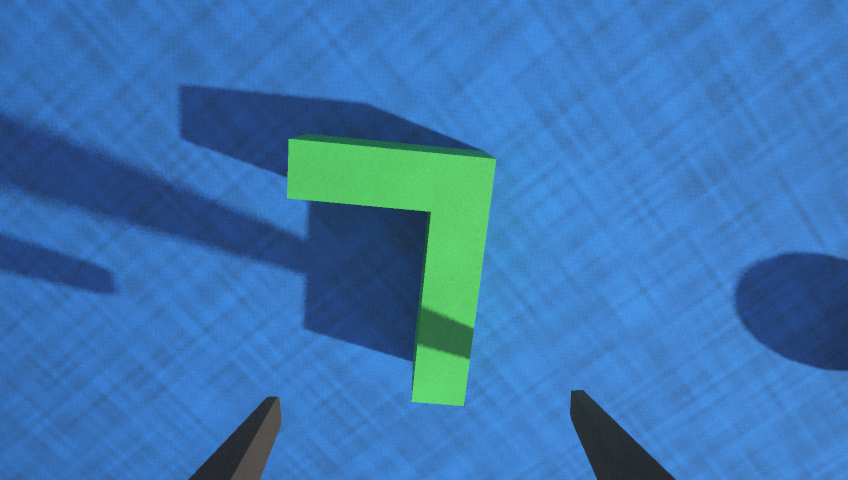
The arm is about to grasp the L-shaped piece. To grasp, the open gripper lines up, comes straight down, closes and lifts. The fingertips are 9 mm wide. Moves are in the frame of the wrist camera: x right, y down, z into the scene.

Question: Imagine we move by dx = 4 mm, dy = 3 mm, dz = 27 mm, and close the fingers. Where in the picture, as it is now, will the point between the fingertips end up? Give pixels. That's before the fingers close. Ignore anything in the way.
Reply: (437, 386)

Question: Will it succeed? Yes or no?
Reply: Yes

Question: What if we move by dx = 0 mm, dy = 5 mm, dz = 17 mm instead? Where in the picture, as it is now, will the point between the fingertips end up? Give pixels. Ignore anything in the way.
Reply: (425, 404)

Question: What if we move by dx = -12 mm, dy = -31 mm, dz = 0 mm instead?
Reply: (383, 293)

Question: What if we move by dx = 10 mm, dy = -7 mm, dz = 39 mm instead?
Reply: (454, 348)

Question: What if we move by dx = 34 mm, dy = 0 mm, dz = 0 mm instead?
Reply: (549, 405)
